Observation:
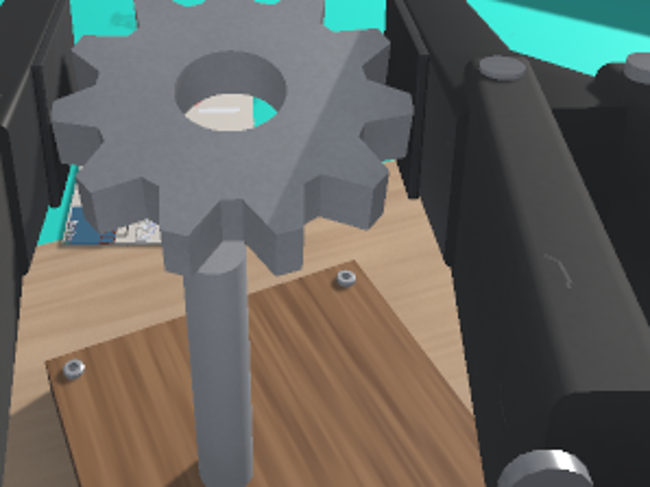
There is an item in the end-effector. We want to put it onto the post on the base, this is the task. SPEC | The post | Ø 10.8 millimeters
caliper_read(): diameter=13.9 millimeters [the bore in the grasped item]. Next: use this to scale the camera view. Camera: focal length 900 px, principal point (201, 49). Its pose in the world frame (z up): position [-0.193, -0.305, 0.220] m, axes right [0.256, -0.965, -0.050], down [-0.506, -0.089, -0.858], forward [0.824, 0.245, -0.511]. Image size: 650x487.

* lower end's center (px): (231, 132)
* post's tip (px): (213, 250)
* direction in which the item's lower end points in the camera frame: [0.04, 0.73, 0.68]
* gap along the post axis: 35.6 mm
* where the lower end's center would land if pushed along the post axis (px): (239, 325)
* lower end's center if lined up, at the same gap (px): (202, 67)

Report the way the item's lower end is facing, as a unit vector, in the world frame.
[0.20, 0.06, -0.98]

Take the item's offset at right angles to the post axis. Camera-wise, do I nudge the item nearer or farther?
farther

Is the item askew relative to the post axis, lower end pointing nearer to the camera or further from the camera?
further

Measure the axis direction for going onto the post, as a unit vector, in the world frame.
[0.00, 0.00, -1.00]

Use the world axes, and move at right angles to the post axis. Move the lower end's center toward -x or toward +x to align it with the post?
+x

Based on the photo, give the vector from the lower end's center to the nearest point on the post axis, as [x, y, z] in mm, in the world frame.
[14.6, 7.7, 0.0]
